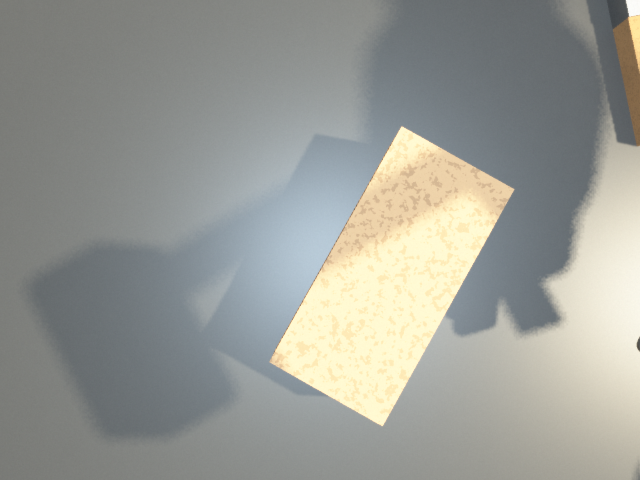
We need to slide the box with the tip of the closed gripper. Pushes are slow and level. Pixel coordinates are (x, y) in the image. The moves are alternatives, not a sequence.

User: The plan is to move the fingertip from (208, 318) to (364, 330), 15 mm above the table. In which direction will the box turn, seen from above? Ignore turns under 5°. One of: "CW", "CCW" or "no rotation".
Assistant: CCW

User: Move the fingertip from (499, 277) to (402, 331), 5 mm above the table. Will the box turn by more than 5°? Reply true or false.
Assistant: true

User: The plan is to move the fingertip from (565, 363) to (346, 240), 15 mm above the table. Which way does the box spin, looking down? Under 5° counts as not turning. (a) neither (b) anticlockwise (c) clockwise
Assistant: b

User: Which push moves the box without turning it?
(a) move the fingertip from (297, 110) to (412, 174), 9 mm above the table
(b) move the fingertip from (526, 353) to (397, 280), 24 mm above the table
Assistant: (b)

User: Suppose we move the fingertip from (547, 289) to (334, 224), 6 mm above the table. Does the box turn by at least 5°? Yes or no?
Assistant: Yes
